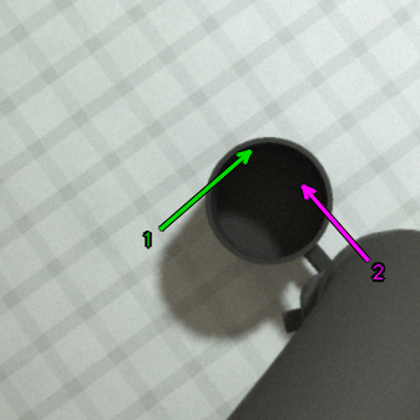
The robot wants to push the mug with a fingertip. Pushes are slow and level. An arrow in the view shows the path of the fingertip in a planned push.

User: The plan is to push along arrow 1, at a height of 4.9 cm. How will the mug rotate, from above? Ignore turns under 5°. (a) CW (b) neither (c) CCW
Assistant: a
